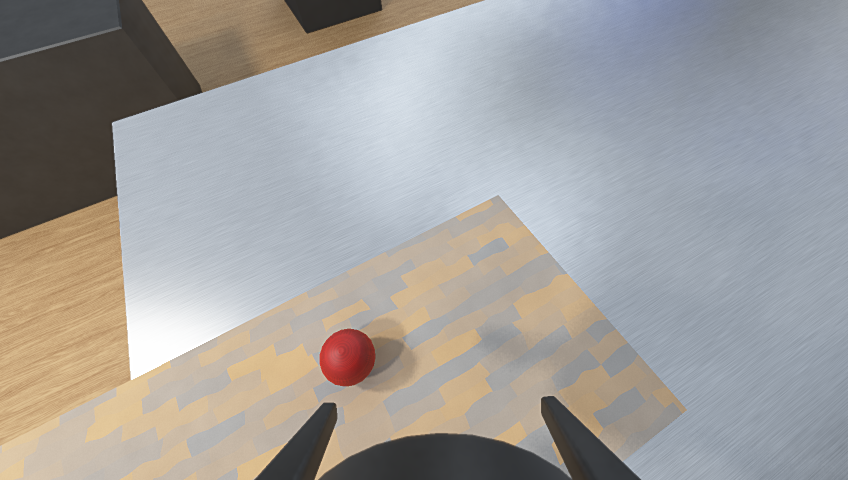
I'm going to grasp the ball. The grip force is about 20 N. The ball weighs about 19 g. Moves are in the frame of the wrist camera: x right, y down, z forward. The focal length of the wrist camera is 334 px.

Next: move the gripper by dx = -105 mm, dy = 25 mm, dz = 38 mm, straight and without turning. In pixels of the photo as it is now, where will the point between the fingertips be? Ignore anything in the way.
(245, 418)

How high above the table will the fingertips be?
61 mm

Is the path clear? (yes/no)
yes

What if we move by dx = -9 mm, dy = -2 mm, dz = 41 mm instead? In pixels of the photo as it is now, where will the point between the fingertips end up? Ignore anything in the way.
(419, 367)

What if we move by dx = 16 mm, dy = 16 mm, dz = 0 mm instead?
(474, 444)
